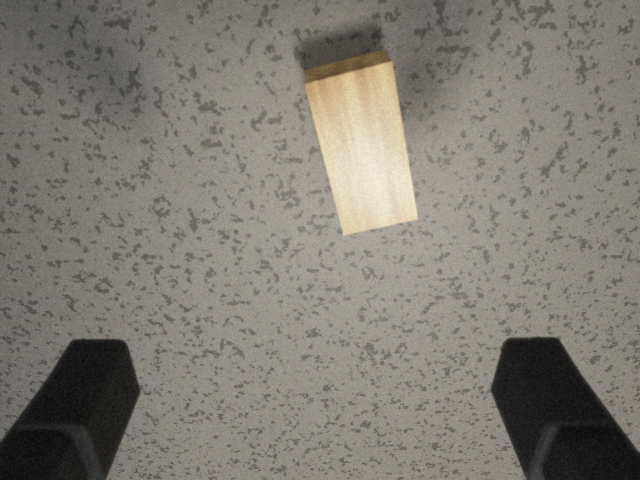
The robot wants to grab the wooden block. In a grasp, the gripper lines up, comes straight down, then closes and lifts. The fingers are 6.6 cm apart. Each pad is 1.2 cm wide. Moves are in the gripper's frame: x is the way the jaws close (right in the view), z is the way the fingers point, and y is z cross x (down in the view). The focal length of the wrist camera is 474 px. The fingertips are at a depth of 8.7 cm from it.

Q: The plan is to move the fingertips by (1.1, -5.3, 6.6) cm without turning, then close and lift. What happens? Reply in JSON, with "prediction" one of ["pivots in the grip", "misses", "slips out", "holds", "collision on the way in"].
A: {"prediction": "misses"}
